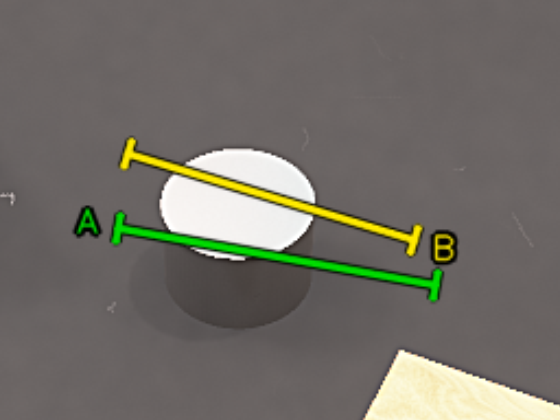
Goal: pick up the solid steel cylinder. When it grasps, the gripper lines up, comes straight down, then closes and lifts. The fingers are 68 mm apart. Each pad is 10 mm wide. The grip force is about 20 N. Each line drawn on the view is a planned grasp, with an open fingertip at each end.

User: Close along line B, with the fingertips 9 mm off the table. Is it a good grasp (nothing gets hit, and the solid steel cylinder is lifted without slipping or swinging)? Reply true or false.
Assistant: false
